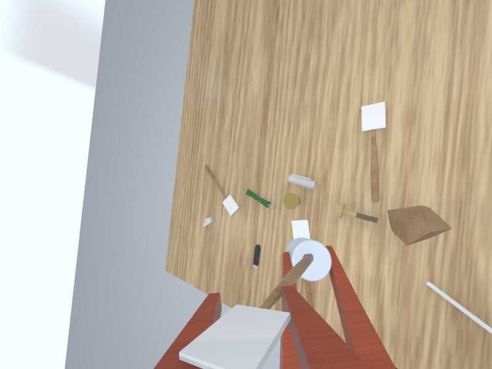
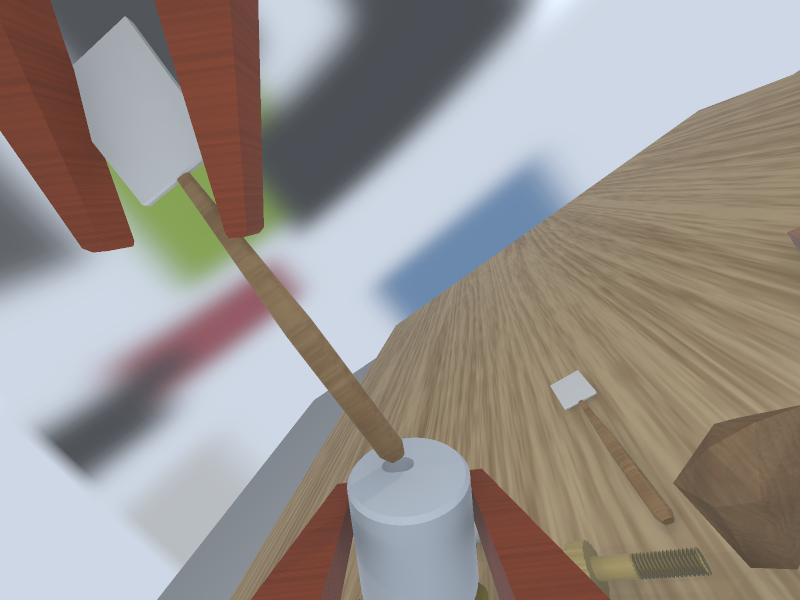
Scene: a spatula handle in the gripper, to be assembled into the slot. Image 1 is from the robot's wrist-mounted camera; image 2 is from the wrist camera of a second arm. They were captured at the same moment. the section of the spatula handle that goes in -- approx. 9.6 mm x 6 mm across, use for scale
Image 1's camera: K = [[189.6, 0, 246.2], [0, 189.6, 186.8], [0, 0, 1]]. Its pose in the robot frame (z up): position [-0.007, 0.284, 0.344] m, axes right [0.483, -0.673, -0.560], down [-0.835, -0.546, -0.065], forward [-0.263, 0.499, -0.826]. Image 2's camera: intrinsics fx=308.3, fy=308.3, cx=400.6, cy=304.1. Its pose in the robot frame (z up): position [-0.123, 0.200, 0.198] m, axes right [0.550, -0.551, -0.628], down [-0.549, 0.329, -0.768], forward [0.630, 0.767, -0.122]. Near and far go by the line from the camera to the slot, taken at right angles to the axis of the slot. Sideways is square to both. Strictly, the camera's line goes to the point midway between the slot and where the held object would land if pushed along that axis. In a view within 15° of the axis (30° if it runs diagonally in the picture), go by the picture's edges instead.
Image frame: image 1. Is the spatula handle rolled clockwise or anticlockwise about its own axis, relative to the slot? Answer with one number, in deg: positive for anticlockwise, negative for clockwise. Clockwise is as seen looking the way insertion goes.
-3
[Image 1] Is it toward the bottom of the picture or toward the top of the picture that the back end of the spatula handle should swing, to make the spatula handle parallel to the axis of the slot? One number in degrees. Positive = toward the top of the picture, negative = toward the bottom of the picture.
18
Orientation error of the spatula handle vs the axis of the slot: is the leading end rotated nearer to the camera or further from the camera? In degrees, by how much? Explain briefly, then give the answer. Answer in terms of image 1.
Leading end at (309, 257)
50 mm back along its center line: (295, 273)
If it were straight, that would be at (328, 270)
The difference has a component of 25.0 px nearer to the camera
At about 1.38 px/mm, that's 25.0 / 1.38 = 18.1 mm
Its back end leans asin(18.1 / 50) = 21° that way, so its leading end points further from the camera
Answer: Further, 21°
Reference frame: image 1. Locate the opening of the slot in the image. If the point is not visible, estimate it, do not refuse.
(308, 257)
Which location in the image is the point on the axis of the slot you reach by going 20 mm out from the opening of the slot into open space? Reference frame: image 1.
(314, 261)
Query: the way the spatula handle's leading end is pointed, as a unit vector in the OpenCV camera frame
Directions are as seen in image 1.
[0.50, 0.08, 0.86]
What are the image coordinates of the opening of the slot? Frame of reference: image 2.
(397, 464)
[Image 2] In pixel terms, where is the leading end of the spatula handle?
(397, 457)
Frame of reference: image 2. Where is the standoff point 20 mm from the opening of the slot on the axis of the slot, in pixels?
(391, 409)
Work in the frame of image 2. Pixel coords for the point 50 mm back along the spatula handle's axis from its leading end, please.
(308, 340)
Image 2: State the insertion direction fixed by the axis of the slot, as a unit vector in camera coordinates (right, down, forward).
[0.11, 0.99, 0.13]
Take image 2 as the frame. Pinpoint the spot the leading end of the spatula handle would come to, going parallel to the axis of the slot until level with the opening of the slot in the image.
(398, 464)
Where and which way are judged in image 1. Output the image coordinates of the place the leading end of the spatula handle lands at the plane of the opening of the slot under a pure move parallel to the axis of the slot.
(308, 257)
